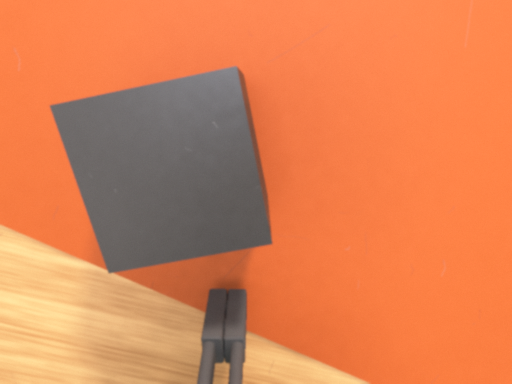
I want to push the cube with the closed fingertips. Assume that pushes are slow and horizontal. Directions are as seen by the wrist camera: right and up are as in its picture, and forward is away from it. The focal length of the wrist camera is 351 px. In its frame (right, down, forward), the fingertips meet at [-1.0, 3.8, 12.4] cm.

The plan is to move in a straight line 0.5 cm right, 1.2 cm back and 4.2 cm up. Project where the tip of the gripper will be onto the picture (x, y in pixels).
[241, 180]

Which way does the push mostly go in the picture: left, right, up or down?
up

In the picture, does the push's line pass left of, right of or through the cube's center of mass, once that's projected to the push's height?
Right of it

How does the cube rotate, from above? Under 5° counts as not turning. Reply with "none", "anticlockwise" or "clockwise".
anticlockwise
